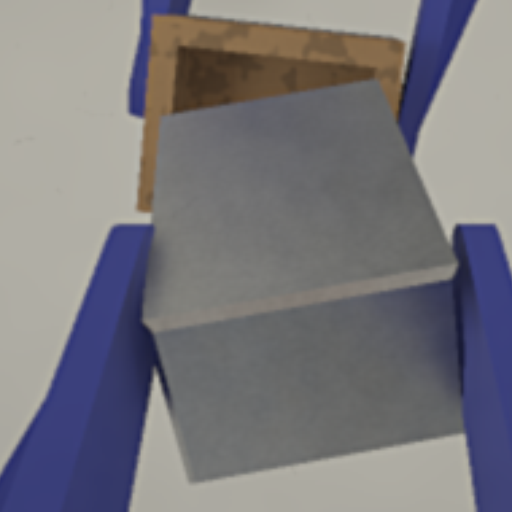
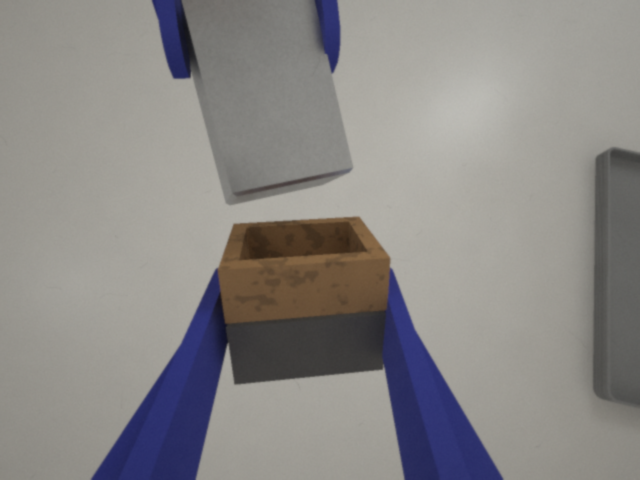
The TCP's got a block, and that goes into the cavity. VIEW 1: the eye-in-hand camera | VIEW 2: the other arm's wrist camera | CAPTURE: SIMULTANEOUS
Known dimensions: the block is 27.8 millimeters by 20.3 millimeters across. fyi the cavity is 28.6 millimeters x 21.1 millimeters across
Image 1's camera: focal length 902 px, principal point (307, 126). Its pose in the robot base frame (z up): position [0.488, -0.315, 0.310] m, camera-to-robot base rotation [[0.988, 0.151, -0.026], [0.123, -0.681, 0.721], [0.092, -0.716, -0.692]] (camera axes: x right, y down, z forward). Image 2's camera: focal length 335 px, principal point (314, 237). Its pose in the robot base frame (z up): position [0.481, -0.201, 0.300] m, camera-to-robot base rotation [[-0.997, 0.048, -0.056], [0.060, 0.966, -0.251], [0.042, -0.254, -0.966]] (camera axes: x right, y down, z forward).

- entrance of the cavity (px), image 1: (268, 128)
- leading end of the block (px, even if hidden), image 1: (281, 163)
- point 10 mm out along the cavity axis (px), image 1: (262, 138)
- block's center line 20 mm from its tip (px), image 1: (295, 249)
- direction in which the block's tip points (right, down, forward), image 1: [-0.10, -0.45, 0.89]
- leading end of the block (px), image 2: (286, 190)
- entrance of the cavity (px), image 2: (301, 238)
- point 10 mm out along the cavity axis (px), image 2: (299, 199)
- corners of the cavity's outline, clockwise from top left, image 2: (246, 227), (348, 221), (368, 251), (238, 260)
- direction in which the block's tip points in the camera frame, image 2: [0.24, 0.97, 0.07]
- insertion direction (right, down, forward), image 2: [0.02, 0.93, 0.37]
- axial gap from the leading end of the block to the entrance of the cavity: 11.8 mm
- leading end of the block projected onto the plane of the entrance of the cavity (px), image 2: (288, 235)
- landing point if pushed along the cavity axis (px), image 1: (287, 149)
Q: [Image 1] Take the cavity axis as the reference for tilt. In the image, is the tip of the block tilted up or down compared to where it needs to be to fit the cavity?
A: up
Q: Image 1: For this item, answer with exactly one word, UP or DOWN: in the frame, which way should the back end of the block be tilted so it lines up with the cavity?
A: UP
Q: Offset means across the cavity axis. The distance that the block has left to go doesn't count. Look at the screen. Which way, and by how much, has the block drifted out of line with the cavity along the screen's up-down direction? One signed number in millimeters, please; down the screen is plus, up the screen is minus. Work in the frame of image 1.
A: +3.1 mm
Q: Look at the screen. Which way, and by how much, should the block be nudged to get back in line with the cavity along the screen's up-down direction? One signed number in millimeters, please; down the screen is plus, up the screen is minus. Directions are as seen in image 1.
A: -3.1 mm
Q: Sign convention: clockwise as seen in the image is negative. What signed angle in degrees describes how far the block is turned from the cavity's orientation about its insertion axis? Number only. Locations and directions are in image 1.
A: 15
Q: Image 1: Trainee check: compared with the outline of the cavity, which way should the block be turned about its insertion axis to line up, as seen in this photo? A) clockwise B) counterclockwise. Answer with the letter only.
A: A
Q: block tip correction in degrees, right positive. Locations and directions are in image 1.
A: 8
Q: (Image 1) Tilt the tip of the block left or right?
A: Right
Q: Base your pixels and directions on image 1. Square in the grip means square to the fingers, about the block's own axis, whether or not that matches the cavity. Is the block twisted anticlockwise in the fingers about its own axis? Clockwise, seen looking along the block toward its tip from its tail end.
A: yes
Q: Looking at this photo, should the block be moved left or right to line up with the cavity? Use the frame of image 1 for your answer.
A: It should be moved left.
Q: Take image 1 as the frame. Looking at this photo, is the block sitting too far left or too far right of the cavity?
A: It's sitting too far right.
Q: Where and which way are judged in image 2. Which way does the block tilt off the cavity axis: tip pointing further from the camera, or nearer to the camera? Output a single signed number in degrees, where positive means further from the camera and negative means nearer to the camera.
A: -18
